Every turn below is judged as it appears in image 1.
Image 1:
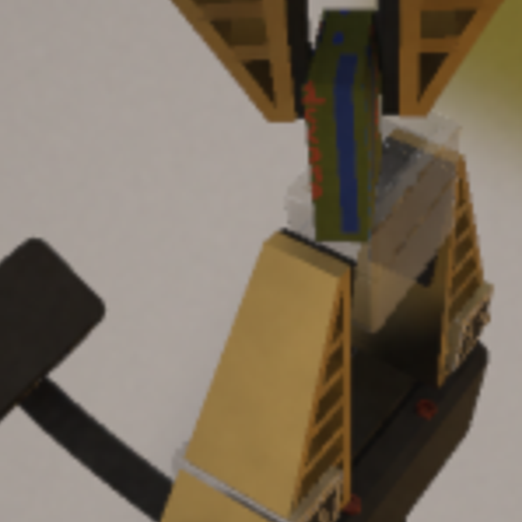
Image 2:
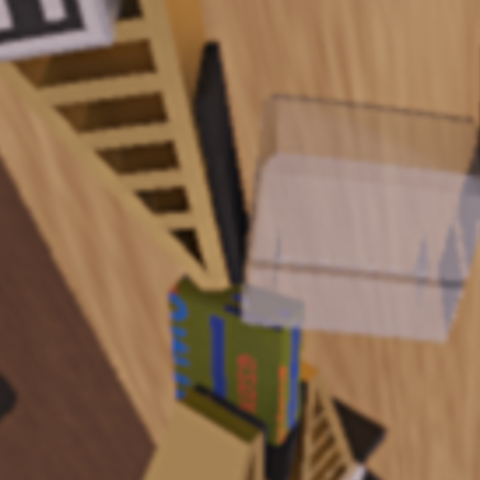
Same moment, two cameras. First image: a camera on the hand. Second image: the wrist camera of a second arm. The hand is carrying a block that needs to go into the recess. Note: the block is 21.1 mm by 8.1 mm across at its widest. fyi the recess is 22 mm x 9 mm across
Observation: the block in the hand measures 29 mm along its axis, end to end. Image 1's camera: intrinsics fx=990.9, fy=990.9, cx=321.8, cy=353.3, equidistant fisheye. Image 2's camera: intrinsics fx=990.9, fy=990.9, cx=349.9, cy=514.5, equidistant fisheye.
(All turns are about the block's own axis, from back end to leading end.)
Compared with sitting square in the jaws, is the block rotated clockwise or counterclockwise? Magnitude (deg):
7° clockwise
